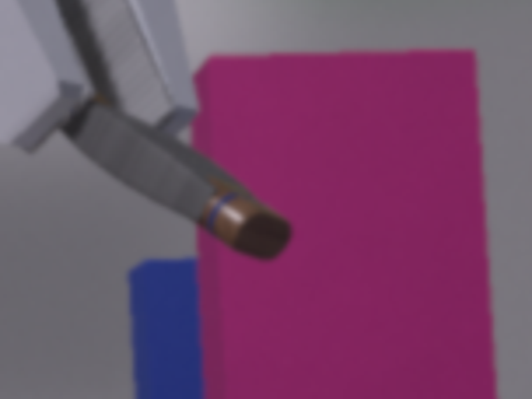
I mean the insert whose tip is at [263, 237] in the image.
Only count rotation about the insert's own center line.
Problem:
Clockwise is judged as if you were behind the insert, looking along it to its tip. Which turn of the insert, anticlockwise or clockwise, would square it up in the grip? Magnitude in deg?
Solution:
7.1° clockwise

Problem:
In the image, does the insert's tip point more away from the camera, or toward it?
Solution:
Toward

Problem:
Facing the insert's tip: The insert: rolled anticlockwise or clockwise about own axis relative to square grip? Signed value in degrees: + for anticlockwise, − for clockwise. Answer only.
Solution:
-7.1
